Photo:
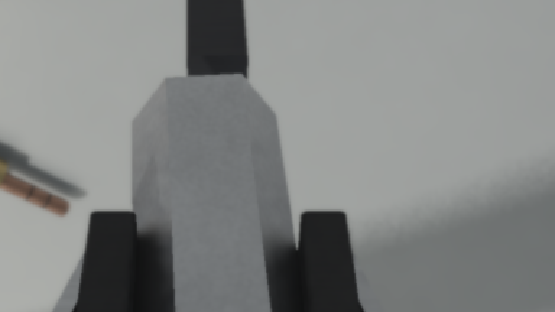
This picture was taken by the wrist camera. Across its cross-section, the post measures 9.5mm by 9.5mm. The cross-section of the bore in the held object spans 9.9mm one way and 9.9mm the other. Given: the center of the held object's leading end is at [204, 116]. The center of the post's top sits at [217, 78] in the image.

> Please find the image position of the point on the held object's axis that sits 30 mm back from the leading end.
[219, 306]
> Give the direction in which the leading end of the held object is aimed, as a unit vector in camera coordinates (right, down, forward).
[-0.07, -0.69, 0.72]
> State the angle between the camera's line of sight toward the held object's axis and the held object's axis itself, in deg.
50 deg
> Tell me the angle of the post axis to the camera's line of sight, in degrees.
43 deg
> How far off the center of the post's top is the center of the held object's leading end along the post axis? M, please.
0.0115 m
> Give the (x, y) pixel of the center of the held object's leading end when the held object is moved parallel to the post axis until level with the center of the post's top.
[202, 63]
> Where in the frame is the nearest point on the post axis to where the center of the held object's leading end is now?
[219, 131]
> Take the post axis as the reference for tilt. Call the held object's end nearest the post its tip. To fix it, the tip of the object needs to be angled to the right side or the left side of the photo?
It needs to be angled to the right side.
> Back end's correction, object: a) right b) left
b
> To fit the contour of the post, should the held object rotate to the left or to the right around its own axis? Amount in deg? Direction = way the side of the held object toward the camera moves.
0 deg
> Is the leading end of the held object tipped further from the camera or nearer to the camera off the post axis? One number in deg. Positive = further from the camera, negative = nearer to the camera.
-4
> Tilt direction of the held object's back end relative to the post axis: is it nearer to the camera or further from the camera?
Further
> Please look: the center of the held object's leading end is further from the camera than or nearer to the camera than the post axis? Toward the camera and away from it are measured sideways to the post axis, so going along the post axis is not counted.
Nearer
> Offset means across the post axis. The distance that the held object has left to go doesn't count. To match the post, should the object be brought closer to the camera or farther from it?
Farther
